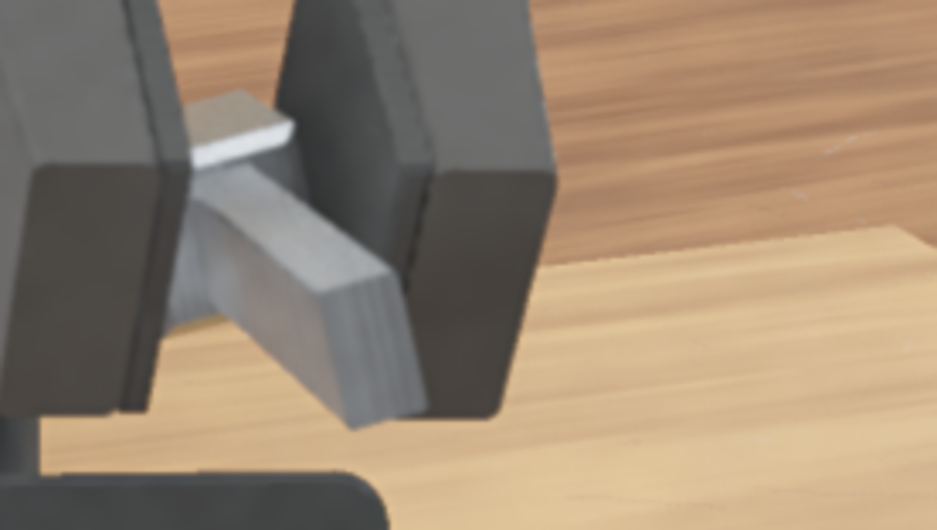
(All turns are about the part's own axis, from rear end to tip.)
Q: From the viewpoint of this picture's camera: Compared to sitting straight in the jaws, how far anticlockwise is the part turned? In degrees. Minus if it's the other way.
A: 16
